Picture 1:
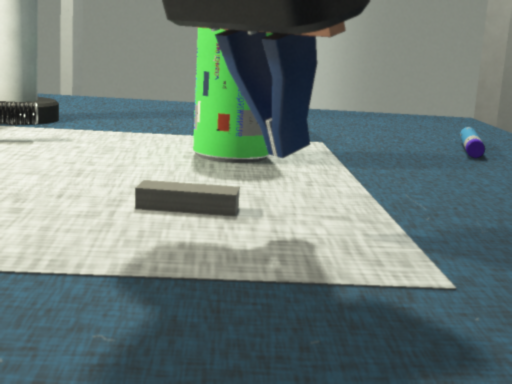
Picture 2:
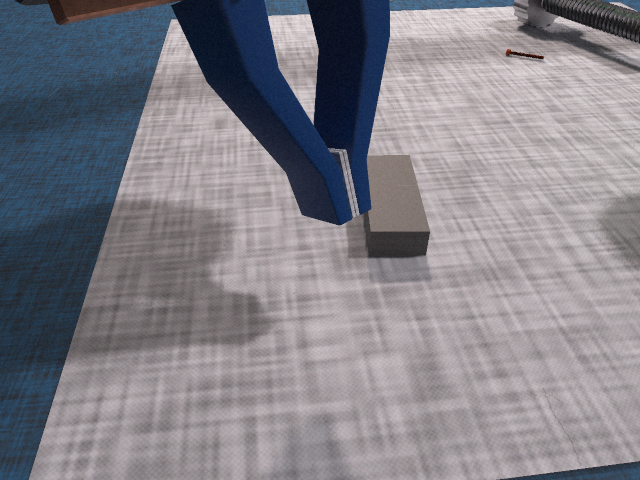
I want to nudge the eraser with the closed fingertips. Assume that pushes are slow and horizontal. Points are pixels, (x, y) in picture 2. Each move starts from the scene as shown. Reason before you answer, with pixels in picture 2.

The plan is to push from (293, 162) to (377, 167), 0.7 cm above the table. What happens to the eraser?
Center of mass: (390, 201)
Looking along the push, its line passes 2.9 cm left of the center of mass.
Pushing on the left turns it clockwise.
Answer: It slides, and turns clockwise by about 25° (seen from above).

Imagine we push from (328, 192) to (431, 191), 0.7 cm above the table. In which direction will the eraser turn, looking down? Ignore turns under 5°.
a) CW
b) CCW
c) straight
Center of mass: (390, 201)
Looking along the push, its line passes 0.8 cm left of the center of mass.
Pushing on the left turns it clockwise.
Answer: a

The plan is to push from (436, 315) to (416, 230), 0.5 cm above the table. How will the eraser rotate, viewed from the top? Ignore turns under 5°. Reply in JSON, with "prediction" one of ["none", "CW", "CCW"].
Center of mass: (390, 201)
Looking along the push, its line passes 0.9 cm right of the center of mass.
Pushing on the right turns it counterclockwise.
Answer: {"prediction": "CCW"}

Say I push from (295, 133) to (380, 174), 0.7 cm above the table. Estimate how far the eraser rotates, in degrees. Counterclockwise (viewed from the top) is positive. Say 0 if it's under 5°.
Center of mass: (390, 201)
Looking along the push, its line passes 1.4 cm left of the center of mass.
Pushing on the left turns it clockwise.
Answer: -15

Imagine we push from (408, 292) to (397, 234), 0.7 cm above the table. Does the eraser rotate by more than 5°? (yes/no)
Center of mass: (390, 201)
The line of the push goes through the center of mass.
That leaves almost no lever to turn it.
Answer: no
